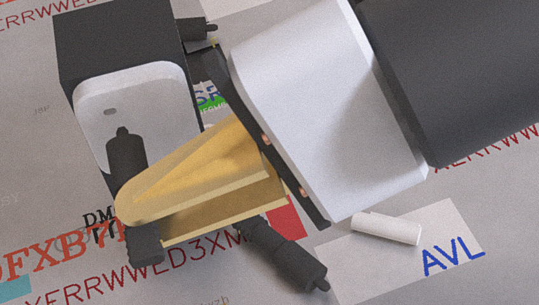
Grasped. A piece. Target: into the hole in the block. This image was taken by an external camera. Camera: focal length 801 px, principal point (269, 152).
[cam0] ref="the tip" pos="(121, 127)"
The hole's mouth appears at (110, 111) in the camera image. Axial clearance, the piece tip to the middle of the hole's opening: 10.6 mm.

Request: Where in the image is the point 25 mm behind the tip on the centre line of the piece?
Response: (131, 179)

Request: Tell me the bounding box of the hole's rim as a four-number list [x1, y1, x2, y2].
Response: [103, 108, 116, 115]

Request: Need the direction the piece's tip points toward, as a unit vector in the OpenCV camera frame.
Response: [-0.25, -0.83, 0.50]

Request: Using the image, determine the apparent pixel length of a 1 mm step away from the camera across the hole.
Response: 1.7

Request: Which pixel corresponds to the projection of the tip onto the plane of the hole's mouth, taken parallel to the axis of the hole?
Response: (118, 109)

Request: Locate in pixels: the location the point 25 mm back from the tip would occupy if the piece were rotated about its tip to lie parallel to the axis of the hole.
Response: (129, 174)

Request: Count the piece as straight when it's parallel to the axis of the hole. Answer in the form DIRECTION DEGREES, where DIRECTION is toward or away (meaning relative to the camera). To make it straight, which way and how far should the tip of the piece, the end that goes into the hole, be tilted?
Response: away 8

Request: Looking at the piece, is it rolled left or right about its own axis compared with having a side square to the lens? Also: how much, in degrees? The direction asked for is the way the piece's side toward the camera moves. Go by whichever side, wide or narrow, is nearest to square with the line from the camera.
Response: Unclear from this view: probably between 18° left and 10° right. A closer look or another angle would help.

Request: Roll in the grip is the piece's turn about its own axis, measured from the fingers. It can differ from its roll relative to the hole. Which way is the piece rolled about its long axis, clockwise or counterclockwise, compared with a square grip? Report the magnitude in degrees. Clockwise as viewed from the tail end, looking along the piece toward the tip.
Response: Can't tell exactly from this view: somewhere between 32° clockwise and 5° clockwise. A closer look or another angle would help.

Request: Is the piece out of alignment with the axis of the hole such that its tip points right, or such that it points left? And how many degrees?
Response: 1° left

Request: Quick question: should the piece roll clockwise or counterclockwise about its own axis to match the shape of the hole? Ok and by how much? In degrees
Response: Hard to tell from this view: probably between 10° clockwise and 18° counterclockwise. I'd look again from closer, or from another side.

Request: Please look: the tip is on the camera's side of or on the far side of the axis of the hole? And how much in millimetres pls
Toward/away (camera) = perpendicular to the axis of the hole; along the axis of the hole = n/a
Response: 1 mm to the camera's side
